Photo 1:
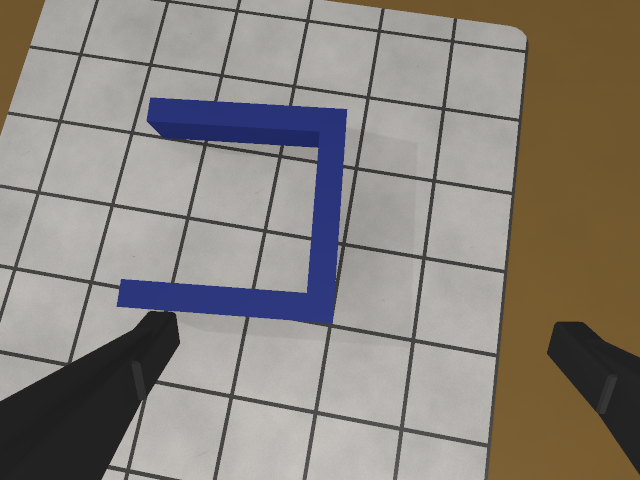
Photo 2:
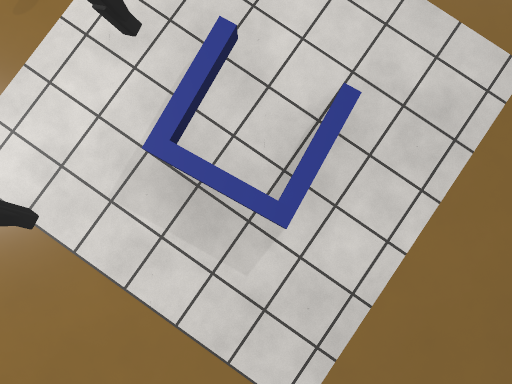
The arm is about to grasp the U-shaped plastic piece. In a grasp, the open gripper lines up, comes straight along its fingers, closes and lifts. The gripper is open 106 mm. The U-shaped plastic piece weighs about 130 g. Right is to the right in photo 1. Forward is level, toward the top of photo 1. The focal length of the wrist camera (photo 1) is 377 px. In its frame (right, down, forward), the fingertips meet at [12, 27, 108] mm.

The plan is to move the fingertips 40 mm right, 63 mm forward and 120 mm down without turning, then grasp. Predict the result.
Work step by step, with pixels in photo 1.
Open fingertips: [322, 212] and [492, 215]
Their height above the table: 16 mm
Way in: a finger hits the U-shaped plastic piece at [319, 227].
Answer: A finger hits the U-shaped plastic piece on the way in.

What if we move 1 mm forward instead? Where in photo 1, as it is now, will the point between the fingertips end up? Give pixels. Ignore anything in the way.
[362, 330]

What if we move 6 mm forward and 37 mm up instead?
[379, 316]
